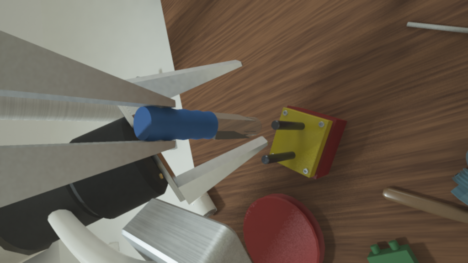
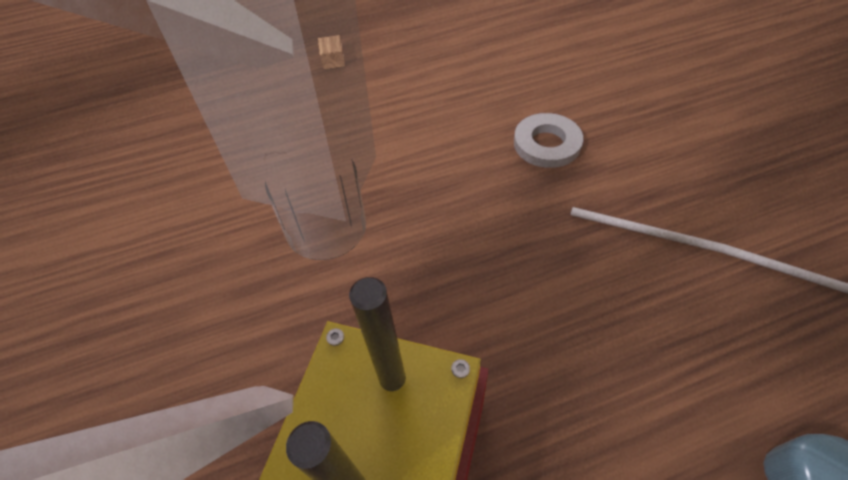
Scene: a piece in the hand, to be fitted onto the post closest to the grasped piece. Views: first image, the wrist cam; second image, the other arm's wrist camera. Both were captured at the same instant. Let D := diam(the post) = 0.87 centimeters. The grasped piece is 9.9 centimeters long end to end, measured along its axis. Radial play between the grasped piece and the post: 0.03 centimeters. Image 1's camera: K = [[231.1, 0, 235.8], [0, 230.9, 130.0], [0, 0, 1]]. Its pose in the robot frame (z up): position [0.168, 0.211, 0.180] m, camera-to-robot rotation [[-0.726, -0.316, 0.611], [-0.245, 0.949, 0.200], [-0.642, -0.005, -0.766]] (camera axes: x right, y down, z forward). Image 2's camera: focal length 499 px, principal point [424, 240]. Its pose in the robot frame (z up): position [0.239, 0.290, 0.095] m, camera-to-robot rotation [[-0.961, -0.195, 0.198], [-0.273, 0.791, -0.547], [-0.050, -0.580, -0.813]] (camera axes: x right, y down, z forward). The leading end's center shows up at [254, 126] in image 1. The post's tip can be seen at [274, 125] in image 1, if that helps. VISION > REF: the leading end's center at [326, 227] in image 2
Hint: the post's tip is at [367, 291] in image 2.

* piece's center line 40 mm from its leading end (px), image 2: [265, 22]
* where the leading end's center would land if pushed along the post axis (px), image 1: [271, 126]

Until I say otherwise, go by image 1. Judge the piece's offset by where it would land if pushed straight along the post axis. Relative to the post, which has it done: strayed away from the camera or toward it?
away
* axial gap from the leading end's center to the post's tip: 2.69 cm
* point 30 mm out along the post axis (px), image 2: [343, 208]

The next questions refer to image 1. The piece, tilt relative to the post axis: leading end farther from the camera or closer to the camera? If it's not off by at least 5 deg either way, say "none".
none

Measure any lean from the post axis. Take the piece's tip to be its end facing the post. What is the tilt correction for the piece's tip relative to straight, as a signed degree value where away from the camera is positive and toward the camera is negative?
-2°
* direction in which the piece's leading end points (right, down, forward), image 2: [0.02, 0.58, 0.82]
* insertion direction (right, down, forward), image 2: [0.05, 0.58, 0.81]
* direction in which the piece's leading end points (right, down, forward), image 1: [0.62, 0.00, 0.79]
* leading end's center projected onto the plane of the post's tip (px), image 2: [350, 298]
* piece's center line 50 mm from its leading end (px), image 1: [212, 125]
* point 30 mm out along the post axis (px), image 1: [255, 124]
